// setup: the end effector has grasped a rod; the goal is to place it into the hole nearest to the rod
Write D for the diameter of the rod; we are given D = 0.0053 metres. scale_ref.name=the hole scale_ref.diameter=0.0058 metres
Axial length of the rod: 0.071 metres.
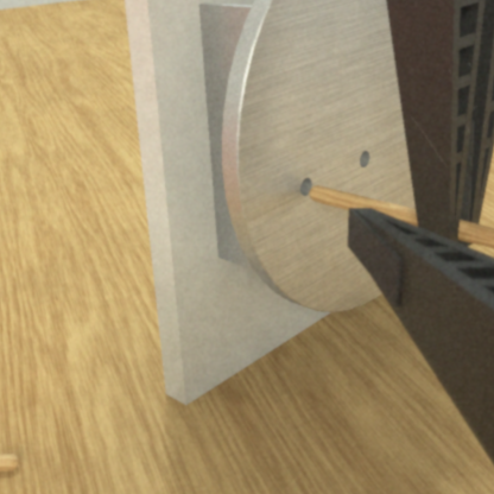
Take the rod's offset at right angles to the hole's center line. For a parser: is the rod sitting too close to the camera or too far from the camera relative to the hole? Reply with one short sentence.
It is too far from the camera.
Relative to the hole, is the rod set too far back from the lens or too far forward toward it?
Too far back from the lens, 1.6 mm.
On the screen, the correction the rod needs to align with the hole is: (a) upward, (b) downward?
(a) upward
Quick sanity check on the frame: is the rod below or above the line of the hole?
Below
